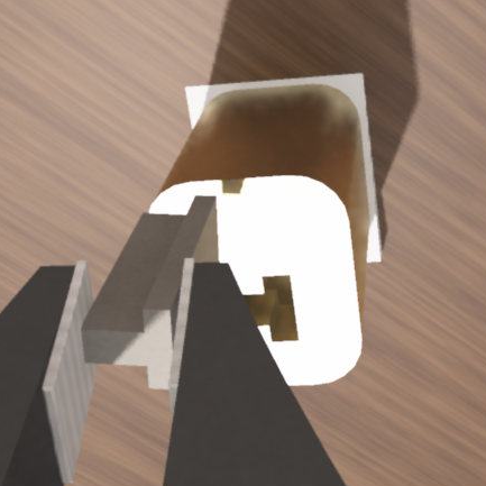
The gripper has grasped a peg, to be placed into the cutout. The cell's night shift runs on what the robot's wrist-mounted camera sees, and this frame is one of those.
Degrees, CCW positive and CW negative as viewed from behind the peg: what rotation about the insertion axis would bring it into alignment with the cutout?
6°

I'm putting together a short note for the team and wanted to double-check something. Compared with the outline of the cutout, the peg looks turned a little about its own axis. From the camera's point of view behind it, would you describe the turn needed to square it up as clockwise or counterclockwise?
Counterclockwise

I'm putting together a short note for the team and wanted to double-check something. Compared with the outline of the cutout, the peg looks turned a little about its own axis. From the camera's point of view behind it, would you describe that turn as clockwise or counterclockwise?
Clockwise

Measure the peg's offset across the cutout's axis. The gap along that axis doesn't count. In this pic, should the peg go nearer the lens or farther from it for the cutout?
Farther

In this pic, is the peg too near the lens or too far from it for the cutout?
Too near

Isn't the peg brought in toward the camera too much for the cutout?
Yes

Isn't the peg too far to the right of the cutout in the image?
No

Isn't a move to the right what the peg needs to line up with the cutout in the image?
Yes
